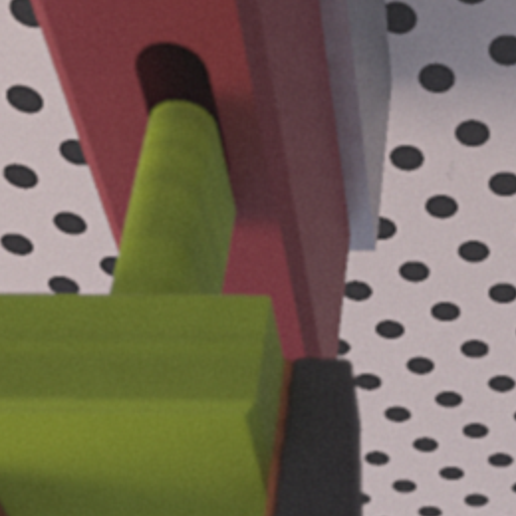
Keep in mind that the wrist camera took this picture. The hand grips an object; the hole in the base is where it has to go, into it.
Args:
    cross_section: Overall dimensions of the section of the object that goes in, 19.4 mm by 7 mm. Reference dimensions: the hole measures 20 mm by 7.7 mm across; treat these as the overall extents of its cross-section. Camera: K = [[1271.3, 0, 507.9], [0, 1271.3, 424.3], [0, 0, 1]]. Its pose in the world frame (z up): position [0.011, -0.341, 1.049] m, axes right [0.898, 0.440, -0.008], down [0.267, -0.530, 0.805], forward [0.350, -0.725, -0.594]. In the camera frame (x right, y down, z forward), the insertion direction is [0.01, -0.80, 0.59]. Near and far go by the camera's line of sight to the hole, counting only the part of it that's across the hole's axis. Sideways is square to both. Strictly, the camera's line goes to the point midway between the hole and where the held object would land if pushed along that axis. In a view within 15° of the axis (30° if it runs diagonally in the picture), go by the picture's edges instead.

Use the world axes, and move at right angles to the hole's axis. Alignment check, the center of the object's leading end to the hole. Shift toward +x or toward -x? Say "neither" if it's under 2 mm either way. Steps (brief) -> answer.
Move to the right ≈ -2.2 mm, along [1.00, 0.09, 0.00]
Move away from the viewer ≈ -5.5 mm, along [0.09, -1.00, 0.00]
x: -2.2 × 1.0 + -5.5 × 0.09 = -2.7 mm
Answer: -x
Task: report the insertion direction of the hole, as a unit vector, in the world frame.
[0.00, 0.00, -1.00]
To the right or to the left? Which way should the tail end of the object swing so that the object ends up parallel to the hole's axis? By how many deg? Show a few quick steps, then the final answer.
Tip at [194, 168]
30 mm back along its center line: [151, 385]
If it were straight, that would be at [146, 379]
The difference has a component of 6.0 px to the right
At about 10.61 px/mm, that's 6.0 / 10.61 = 0.6 mm
Its tail end leans asin(0.6 / 30) = 1° that way, so its tip points to the left
Answer: left, 1°
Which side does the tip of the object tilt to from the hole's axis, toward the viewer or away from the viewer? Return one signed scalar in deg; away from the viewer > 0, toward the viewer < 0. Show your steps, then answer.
Tip at [194, 168]
30 mm back along its center line: [151, 385]
If it were straight, that would be at [146, 379]
The difference has a component of 5.5 px away from the viewer
At about 6.08 px/mm, that's 5.5 / 6.08 = 0.9 mm
Its tail end leans asin(0.9 / 30) = 2° that way, so its tip points toward the viewer
Answer: -2
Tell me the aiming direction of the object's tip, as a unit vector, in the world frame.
[-0.02, 0.03, -1.00]
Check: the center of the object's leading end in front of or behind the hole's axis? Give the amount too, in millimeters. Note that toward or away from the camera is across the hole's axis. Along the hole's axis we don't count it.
behind, 5.5 mm
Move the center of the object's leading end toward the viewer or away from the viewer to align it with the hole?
toward
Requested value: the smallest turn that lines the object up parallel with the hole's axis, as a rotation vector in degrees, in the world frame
[-2, -1, 0]
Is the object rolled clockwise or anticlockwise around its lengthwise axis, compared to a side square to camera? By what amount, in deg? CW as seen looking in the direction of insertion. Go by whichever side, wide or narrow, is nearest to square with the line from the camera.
anticlockwise, 18°
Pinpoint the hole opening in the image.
[184, 118]
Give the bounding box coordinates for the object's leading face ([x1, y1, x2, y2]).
[150, 102, 234, 227]
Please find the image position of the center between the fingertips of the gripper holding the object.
[155, 391]
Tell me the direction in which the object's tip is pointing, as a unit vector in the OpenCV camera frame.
[0.00, -0.82, 0.57]
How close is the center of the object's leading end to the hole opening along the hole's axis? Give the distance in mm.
1.4 mm
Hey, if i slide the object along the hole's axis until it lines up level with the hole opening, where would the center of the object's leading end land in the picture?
[196, 160]
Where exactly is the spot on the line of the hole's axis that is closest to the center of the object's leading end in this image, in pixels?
[182, 126]
